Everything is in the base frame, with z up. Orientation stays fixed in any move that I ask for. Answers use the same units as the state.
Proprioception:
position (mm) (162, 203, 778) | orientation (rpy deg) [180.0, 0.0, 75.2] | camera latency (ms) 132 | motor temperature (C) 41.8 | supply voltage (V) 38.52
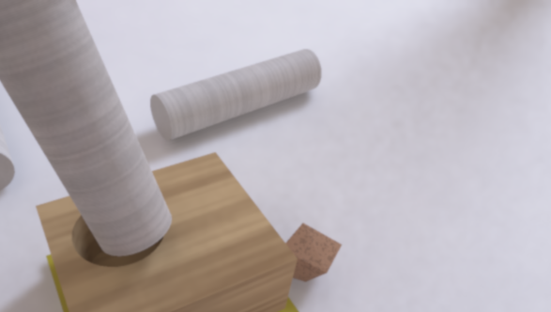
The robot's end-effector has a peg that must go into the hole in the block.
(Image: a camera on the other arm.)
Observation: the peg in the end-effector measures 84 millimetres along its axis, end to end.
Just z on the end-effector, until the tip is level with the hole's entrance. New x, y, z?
(162, 203, 773)
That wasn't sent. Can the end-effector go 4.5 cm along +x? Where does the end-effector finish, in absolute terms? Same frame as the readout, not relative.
(207, 203, 778)
